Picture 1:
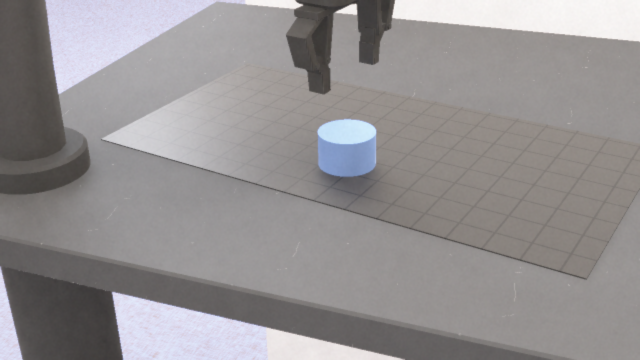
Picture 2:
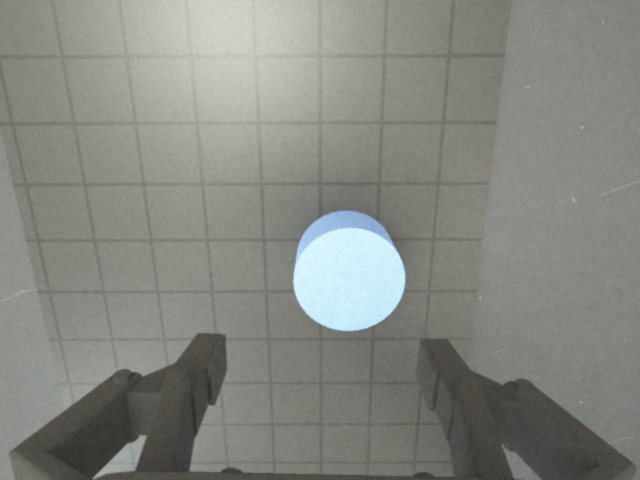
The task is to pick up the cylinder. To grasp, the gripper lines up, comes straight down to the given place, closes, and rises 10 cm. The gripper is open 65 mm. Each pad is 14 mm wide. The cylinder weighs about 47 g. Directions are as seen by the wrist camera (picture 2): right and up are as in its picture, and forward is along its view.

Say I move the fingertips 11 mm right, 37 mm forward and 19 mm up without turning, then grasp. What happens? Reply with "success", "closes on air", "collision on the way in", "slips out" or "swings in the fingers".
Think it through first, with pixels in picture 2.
Open fingertips: (272, 284) and (424, 288)
Their height above the table: 32 mm
Way in: clear.
Between the pads: nothing. They close 2 mm short of it.
Answer: closes on air

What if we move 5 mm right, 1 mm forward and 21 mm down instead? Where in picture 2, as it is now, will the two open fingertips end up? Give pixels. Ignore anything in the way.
(242, 413) and (431, 418)
